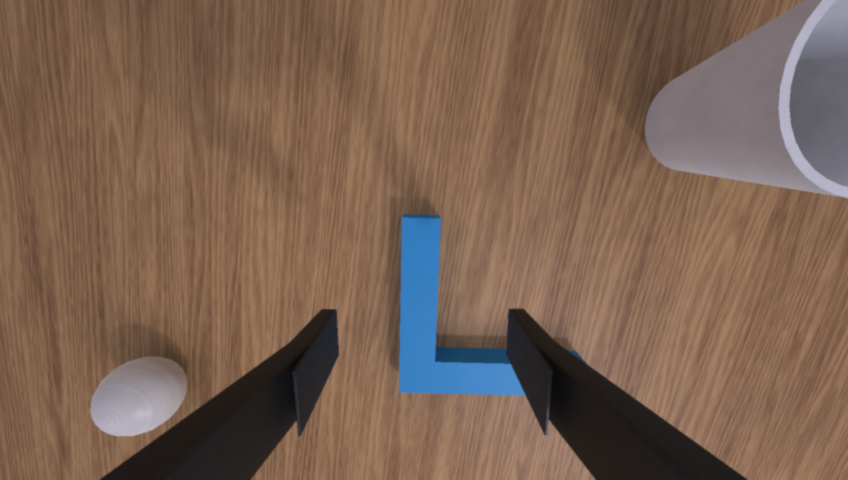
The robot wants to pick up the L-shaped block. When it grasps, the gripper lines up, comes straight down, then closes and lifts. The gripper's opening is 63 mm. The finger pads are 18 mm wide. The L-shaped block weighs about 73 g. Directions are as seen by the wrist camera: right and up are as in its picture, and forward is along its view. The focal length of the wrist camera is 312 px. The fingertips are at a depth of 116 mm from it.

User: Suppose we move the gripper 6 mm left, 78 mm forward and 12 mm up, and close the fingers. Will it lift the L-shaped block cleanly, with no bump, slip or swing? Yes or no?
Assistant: Yes

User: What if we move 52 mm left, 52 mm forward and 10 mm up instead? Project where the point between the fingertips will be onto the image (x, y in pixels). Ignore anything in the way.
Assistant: (326, 284)

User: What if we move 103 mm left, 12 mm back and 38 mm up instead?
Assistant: (114, 230)
